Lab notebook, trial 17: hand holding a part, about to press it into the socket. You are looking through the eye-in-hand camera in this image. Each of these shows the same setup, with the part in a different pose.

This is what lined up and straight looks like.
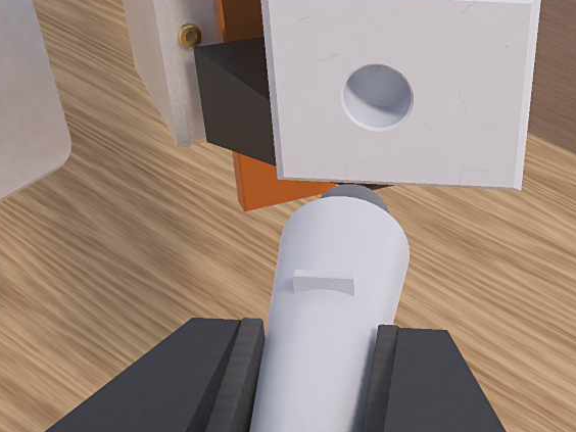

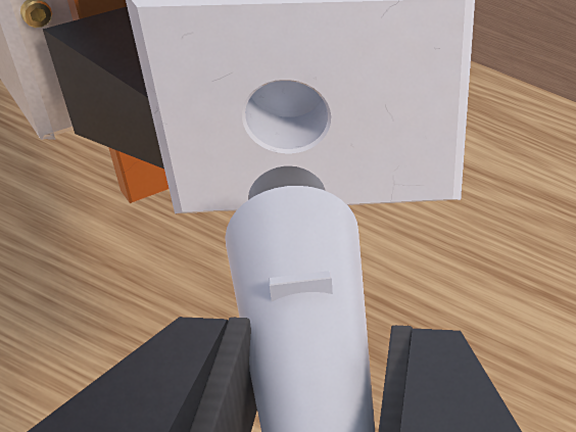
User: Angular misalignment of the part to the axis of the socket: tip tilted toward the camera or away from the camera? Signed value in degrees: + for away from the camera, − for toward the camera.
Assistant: 1
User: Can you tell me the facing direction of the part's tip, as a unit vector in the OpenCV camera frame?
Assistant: [-0.20, -0.69, 0.69]

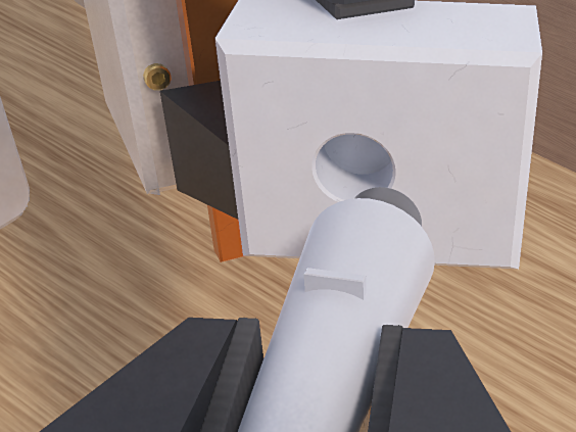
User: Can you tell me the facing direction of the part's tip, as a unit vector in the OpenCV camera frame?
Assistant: [0.18, -0.59, 0.79]

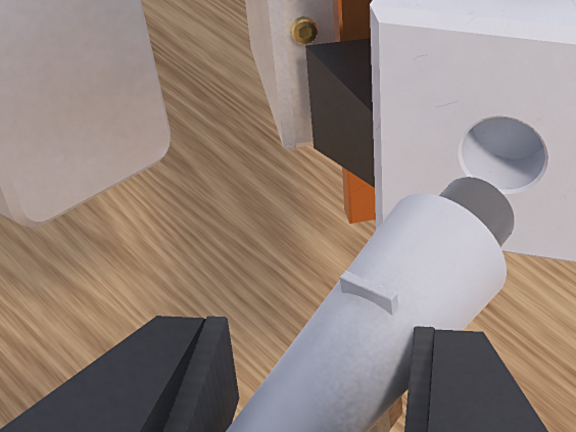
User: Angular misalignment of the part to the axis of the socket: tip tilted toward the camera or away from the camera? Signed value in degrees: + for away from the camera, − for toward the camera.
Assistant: -10
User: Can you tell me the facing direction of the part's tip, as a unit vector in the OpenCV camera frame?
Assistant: [0.52, -0.63, 0.57]

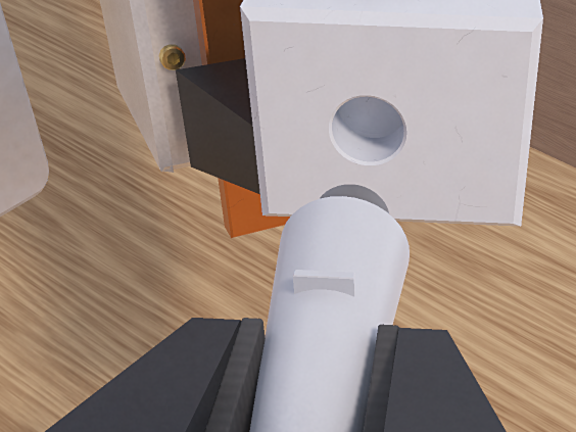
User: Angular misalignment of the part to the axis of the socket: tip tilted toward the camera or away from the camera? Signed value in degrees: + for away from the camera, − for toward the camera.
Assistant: 0
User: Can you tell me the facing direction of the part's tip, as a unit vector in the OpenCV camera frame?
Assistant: [0.04, -0.61, 0.79]

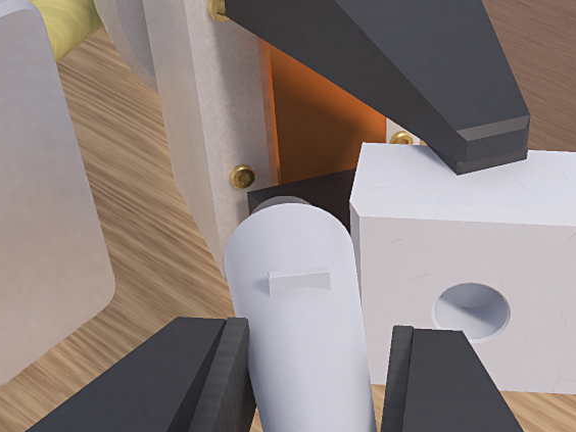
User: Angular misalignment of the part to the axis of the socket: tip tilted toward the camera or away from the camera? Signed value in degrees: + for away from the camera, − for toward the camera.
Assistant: 6
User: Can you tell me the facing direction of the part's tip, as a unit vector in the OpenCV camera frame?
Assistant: [-0.23, -0.54, 0.81]

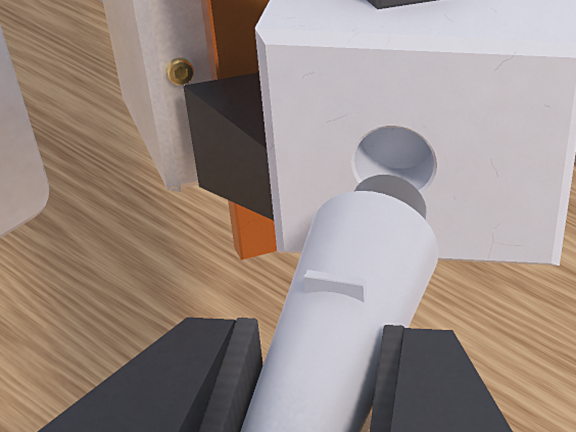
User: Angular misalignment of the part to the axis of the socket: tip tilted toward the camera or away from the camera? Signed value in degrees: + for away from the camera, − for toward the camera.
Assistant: -6
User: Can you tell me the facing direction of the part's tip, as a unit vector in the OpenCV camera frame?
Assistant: [0.20, -0.65, 0.73]

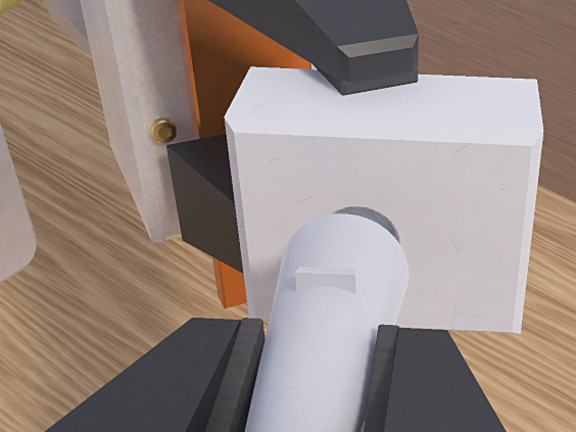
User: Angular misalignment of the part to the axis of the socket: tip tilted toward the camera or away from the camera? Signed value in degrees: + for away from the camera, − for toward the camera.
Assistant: 8
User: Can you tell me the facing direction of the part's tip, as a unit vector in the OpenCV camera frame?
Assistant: [0.04, -0.47, 0.88]
